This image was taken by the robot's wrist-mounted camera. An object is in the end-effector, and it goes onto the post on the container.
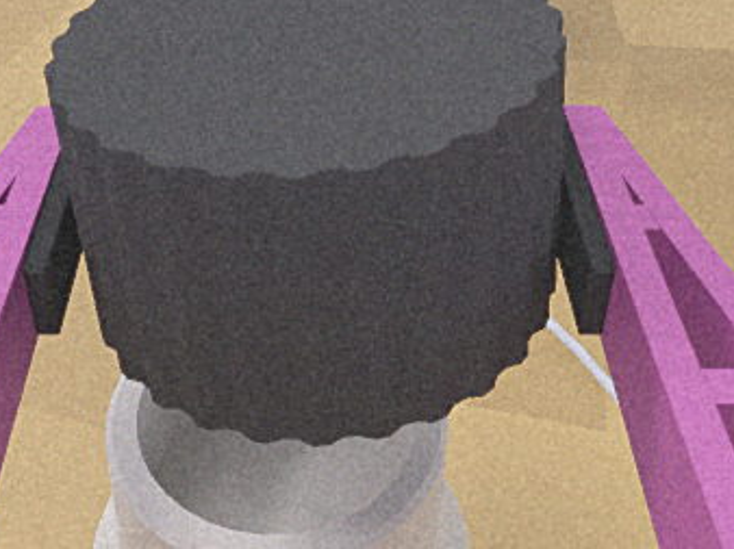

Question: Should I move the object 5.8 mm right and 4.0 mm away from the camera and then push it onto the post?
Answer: No. That move goes the wrong way. Swing the object's rear end 4° right and 2° toward the camera, pivoting on its leading end. Shift the object 5.8 mm left and 4.0 mm away from the camera. Then guide it straight on.
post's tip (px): (277, 406)
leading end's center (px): (324, 261)
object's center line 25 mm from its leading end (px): (307, 64)
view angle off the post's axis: 41°
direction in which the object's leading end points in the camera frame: [0.07, 0.89, 0.46]
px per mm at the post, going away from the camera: 6.4
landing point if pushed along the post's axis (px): (324, 431)
